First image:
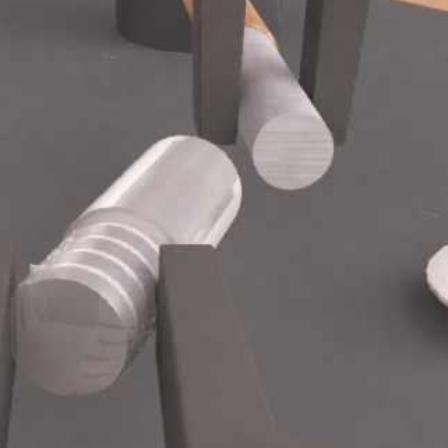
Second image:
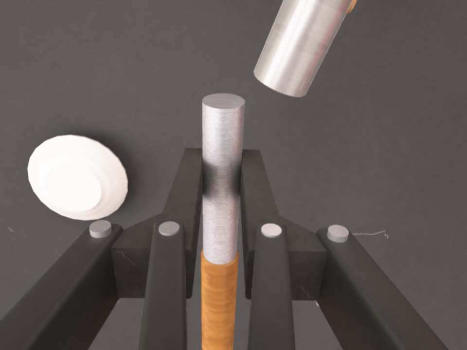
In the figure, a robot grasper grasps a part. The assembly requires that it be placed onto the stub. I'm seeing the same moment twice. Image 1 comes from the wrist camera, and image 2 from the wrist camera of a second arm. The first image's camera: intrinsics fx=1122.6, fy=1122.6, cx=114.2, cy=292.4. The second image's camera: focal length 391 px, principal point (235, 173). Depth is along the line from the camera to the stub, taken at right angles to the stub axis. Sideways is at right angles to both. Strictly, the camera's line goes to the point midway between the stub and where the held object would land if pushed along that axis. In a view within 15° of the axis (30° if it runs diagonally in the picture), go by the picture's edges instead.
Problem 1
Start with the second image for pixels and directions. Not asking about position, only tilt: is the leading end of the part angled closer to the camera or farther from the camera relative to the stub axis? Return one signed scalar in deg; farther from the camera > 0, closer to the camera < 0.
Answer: 0
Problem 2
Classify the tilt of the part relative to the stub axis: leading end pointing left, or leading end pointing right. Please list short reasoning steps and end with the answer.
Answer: Leading end at (279, 83)
20 mm back along its center line: (309, 18)
If it were straight, that would be at (286, 13)
The difference has a component of 23.2 px right
At about 3.63 px/mm, that's 23.2 / 3.63 = 6.4 mm
Its tail end leans asin(6.4 / 20) = 19° that way, so its leading end points left
=> left
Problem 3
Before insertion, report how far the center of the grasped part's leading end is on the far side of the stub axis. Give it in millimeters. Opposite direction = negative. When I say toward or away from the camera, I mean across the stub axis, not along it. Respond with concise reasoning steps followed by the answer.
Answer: The second image: leading end at (279, 83), stub at (223, 100)
The first image: leading end at (186, 189), stub at (293, 151)
Let g be the gap along the axis, d the offset away from the second image's camera, and s the offset to the right in the second image
s ≈ 16.3 mm
In the second image it looks 5.8 mm out along the axis: 0.93 g + 0.37 d - 0.03 s = 5.8
In the first image it looks -2.6 mm out along the axis: 0.35 g + 0.77 d - 0.53 s = -2.6
Solving: g = 4.4 mm, d = 5.8 mm
=> +5.8
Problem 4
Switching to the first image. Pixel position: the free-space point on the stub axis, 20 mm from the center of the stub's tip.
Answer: (316, 196)
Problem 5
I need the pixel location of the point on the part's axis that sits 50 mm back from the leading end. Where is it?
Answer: (82, 317)
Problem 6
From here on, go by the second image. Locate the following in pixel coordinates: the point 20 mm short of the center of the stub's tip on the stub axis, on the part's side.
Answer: (225, 30)
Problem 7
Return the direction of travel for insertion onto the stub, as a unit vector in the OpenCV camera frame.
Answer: [-0.04, 0.85, 0.53]
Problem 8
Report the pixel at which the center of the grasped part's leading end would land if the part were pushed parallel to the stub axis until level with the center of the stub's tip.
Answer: (278, 96)
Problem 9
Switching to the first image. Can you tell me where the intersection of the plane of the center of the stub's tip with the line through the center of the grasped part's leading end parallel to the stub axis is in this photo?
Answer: (184, 180)
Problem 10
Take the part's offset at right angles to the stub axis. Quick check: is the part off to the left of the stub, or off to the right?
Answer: It's off to the left.
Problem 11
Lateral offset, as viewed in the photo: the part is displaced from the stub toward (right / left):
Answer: Left
